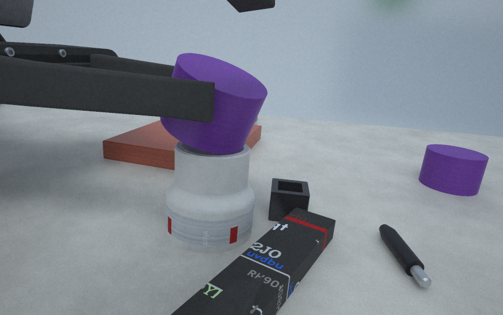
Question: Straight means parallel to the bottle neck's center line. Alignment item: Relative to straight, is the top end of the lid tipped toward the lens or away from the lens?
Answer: The top end is tipped 14° toward the lens.
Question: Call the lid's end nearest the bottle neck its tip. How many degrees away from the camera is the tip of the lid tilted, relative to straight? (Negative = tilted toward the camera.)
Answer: 14°
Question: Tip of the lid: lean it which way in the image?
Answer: Right
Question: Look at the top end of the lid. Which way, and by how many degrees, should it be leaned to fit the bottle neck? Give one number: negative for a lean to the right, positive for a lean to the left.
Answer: +16°
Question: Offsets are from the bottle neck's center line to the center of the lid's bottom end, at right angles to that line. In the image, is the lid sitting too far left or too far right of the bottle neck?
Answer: Left
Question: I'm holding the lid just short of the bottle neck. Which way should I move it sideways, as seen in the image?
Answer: Right.
